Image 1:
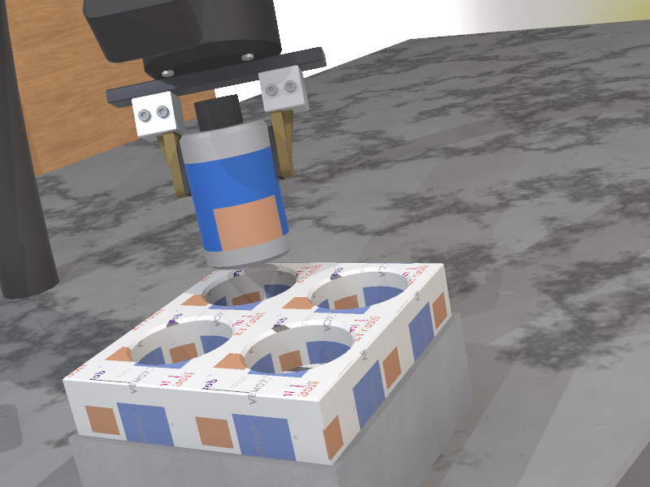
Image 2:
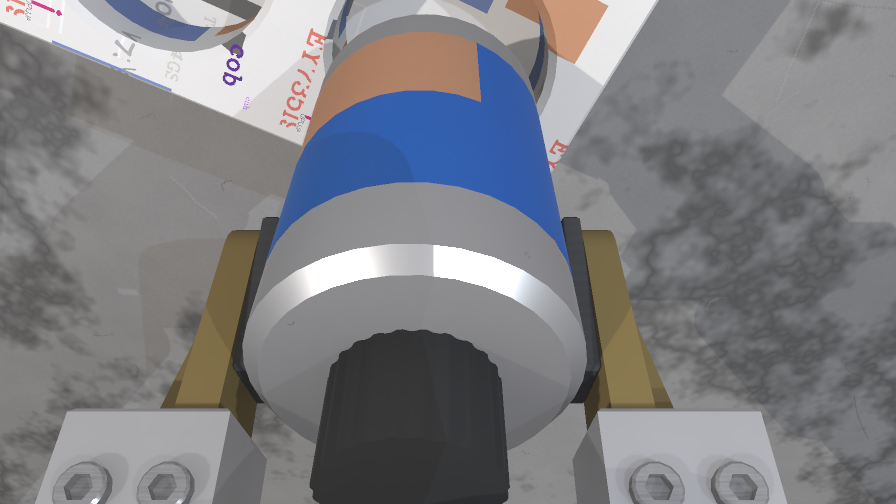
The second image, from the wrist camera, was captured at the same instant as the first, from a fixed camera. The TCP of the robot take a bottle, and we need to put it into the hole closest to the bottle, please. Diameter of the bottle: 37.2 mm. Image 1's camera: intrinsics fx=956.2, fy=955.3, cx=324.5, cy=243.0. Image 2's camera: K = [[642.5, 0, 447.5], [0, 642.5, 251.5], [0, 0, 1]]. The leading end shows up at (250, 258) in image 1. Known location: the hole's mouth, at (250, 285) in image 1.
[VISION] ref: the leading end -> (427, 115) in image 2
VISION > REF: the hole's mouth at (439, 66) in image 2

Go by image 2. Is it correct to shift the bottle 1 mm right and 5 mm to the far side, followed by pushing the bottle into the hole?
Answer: Not yet. That move goes the wrong way. Tilt the bottle's tail end 2 degrees left and 7 degrees to the near side, pivoting on its leading end. Move the bottle 1 mm right and 5 mm to the near side. Then slide it straight in.
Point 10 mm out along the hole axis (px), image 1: (245, 263)
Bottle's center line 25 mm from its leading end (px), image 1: (238, 202)
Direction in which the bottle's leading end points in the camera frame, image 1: [0.20, 0.96, 0.20]
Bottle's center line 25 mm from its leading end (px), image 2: (423, 202)
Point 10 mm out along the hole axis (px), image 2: (437, 86)
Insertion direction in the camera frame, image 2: [0.02, -0.57, 0.82]
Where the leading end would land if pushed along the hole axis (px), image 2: (430, 94)
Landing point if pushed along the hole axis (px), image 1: (255, 280)

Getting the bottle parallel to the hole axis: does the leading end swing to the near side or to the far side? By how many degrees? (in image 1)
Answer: 7 degrees to the far side

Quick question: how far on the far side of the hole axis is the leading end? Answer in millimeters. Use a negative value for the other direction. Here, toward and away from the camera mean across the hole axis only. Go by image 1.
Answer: 5
